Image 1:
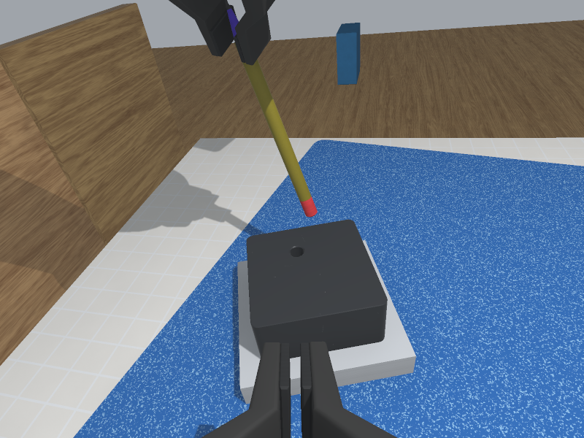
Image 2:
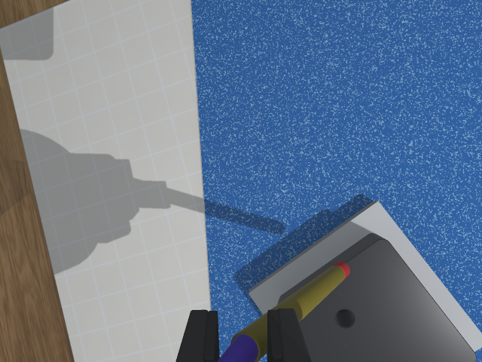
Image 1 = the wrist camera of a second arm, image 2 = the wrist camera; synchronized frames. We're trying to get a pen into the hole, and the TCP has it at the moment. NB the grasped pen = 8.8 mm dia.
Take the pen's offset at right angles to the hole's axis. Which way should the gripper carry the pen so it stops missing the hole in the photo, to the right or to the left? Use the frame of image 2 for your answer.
It should carry it to the right.
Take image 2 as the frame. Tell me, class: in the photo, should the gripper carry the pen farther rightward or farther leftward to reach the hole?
It should carry it farther rightward.
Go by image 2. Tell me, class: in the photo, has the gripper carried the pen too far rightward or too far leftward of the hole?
It has carried it too far leftward.
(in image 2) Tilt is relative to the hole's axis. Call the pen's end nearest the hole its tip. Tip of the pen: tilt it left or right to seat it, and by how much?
Left by 16°
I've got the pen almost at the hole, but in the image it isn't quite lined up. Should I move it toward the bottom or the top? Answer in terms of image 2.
bottom
